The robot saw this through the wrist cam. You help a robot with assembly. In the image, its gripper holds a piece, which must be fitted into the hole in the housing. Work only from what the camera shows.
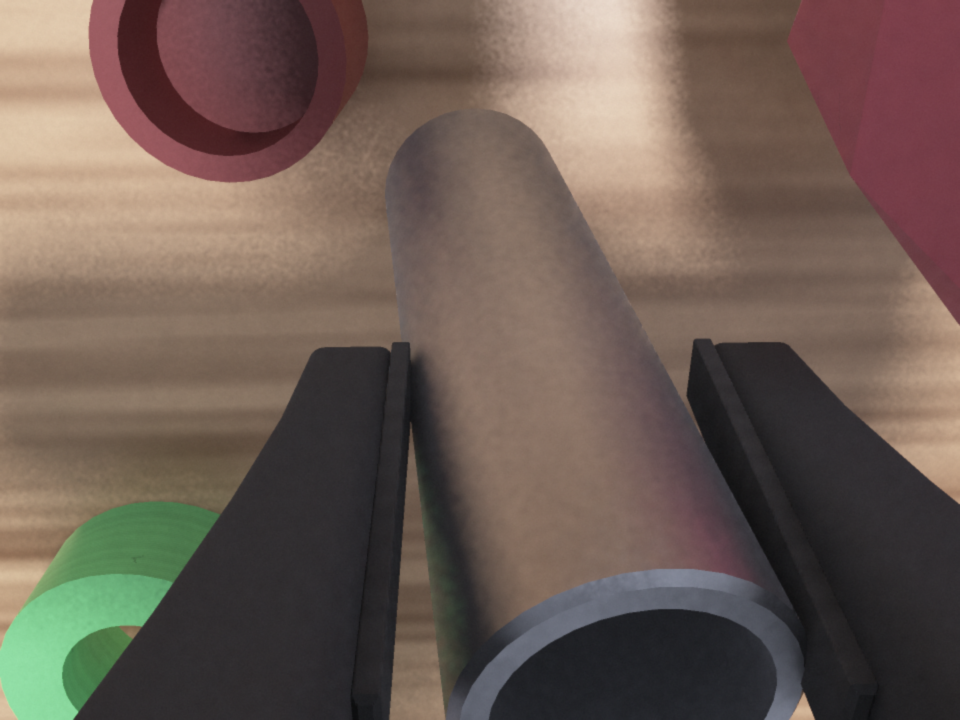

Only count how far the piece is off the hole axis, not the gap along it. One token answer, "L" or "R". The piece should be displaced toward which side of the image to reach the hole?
L

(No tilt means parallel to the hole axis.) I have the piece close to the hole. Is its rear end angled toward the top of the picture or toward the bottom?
Bottom

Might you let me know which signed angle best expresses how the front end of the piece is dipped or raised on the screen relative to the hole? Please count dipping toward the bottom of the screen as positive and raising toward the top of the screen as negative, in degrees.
-9.1°

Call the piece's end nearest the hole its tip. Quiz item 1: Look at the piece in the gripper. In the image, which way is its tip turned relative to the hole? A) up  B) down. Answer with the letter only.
A

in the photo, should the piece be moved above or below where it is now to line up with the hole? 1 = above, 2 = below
1

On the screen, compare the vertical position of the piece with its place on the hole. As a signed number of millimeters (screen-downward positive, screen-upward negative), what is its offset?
+13 mm

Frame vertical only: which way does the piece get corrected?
Toward the top

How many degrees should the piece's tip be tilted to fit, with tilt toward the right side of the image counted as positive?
6.2°

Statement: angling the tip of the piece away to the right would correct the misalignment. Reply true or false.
true

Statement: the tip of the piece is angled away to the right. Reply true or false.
false
